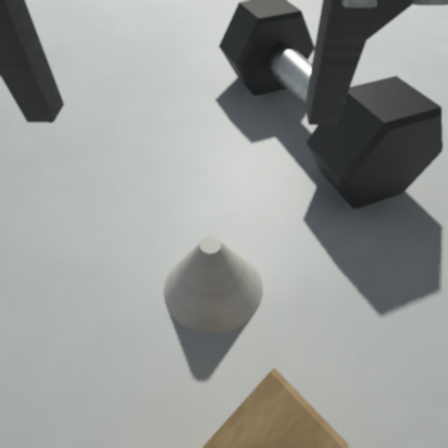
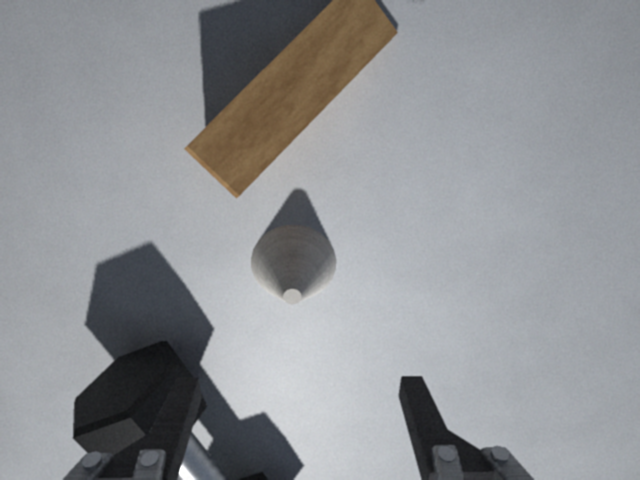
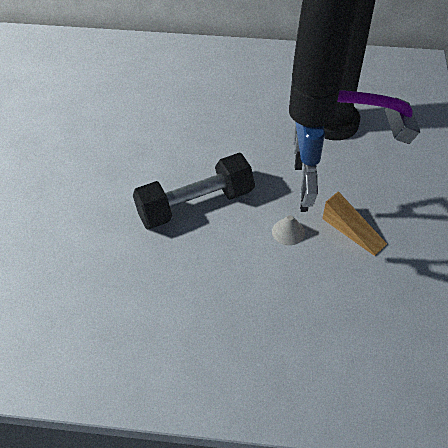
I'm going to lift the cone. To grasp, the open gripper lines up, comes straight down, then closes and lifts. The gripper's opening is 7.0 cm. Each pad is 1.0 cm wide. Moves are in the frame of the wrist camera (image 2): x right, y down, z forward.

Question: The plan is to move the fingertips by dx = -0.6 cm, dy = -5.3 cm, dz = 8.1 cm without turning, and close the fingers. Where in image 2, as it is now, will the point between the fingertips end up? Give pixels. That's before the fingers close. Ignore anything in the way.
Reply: (297, 237)

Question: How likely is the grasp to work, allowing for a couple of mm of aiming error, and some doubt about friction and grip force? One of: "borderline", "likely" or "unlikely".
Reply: unlikely

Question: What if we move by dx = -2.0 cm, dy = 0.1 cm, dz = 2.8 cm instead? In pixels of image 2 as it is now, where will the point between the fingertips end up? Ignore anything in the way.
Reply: (256, 364)

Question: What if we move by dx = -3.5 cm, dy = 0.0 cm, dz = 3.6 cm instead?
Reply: (224, 357)

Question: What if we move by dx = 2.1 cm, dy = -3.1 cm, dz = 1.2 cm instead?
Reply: (357, 294)

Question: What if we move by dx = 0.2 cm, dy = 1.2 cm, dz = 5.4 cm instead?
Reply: (310, 372)
